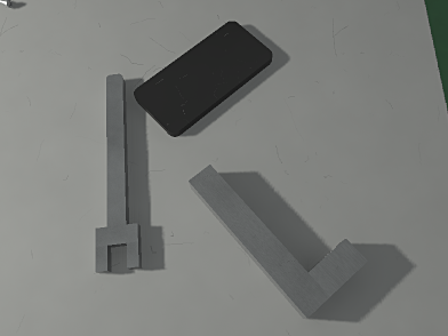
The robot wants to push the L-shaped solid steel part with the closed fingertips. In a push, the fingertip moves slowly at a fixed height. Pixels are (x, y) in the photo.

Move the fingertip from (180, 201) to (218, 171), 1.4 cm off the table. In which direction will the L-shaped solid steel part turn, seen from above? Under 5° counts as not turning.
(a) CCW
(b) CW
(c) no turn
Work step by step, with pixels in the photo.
In the photo, it goes mostly right.
The center of mass is at (272, 244).
The push's line passes above the center of mass.
Pushing right, above the center of mass, turns it clockwise.
Answer: b
